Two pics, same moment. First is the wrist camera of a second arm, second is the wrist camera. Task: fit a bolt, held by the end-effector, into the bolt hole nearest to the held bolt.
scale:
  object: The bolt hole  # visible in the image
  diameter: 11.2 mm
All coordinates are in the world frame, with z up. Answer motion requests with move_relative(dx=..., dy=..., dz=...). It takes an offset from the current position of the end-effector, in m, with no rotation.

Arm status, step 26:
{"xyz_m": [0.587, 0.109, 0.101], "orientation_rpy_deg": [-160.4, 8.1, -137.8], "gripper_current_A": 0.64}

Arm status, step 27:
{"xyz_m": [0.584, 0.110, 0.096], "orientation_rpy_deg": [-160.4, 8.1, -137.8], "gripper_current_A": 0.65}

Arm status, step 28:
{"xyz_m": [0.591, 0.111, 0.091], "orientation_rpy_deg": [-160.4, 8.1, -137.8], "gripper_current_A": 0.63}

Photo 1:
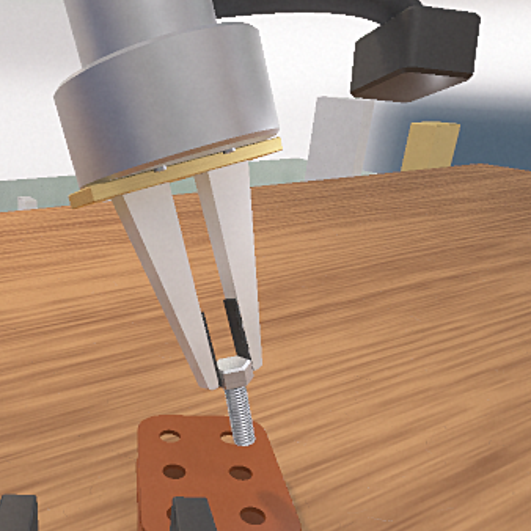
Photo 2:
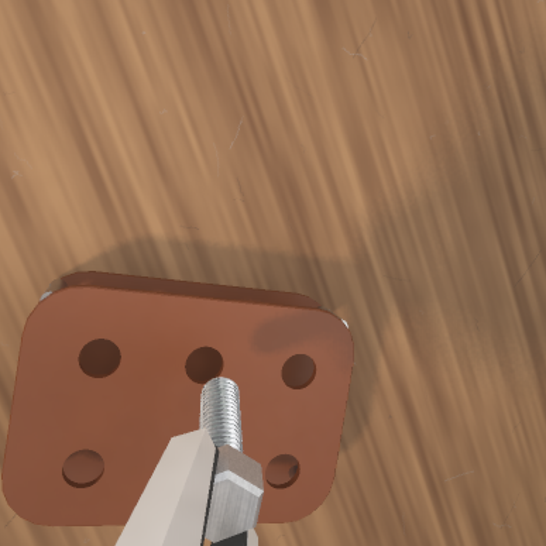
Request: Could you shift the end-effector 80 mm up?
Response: move_relative(dx=0.000, dy=0.000, dz=0.080)
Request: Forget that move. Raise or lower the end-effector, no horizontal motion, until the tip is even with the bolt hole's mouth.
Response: move_relative(dx=0.000, dy=0.000, dz=-0.019)
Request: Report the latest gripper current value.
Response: 0.63 A
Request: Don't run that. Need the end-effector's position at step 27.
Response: [0.584, 0.110, 0.096]
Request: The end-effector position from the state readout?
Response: [0.591, 0.111, 0.091]
